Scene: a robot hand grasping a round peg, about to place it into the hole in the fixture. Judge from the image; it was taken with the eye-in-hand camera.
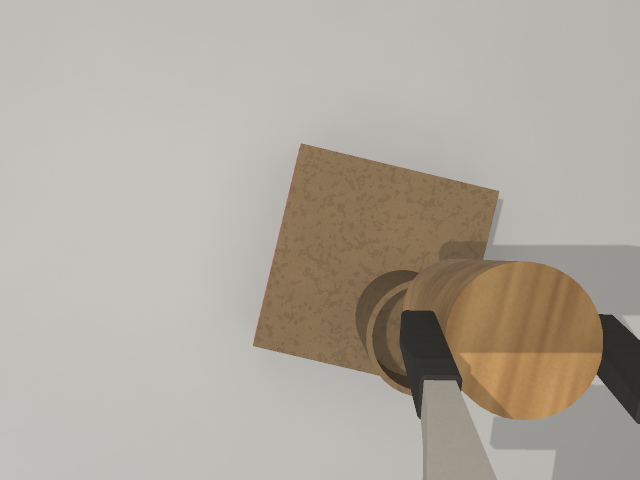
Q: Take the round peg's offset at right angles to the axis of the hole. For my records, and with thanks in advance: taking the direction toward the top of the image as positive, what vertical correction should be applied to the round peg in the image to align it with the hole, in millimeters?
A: -9 mm
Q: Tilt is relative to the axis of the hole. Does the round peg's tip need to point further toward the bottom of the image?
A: No
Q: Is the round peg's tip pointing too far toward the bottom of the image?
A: Yes
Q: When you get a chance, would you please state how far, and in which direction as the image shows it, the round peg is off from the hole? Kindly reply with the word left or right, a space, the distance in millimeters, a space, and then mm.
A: right 9 mm
